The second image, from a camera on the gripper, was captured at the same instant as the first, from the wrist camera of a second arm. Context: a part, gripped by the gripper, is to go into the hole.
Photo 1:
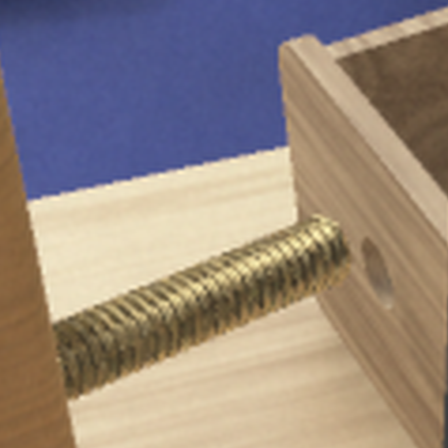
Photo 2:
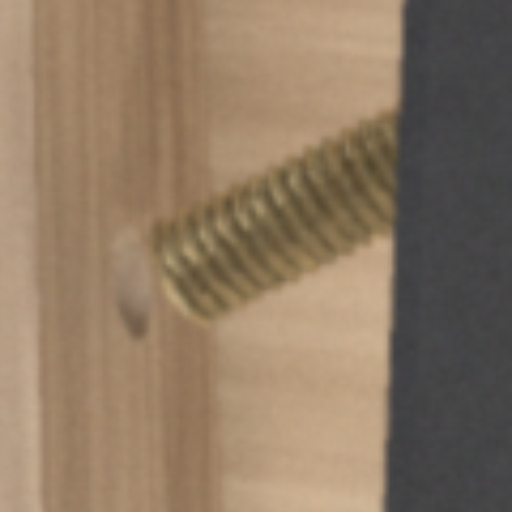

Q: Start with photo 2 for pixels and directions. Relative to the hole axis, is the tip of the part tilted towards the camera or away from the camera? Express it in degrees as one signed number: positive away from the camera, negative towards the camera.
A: 7

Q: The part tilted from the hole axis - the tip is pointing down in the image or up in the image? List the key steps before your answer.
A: Tip at (179, 275)
10 mm back along its center line: (305, 212)
If it were straight, that would be at (324, 261)
The difference has a component of 50.4 px up in the image
At about 14.86 px/mm, that's 50.4 / 14.86 = 3.4 mm
Its rear end leans asin(3.4 / 10) = 20° that way, so its tip points down in the image
Answer: Down

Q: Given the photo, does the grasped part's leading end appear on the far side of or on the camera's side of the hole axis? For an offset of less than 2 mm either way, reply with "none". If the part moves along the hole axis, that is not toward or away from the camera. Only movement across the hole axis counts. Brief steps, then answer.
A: Photo 2: tip at (179, 275), hole at (131, 281)
Photo 1: tip at (329, 249), hole at (377, 272)
Let g be the gap along the axis, d the offset away from photo 2's camera, and s the offset downward in photo 2
s ≈ -0.1 mm
In photo 2 it looks 3.1 mm out along the axis: 0.96 g + 0.29 d = 3.1
In photo 1 it looks -4.3 mm across the axis (down is positive): 0.9 d - 0.44 s = -4.3
Solving: g = 4.7 mm, d = -4.8 mm
Answer: Camera's side
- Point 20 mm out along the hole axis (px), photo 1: (201, 339)
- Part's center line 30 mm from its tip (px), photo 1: (90, 350)
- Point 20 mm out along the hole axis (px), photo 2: (414, 254)
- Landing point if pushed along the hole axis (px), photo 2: (110, 282)
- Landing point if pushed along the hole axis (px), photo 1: (369, 233)

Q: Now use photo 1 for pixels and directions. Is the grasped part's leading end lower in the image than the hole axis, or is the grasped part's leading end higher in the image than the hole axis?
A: Higher

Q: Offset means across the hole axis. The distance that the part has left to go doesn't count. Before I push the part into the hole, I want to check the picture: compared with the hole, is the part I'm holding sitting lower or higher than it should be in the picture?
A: higher

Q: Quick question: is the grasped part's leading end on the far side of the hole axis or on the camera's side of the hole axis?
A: Camera's side
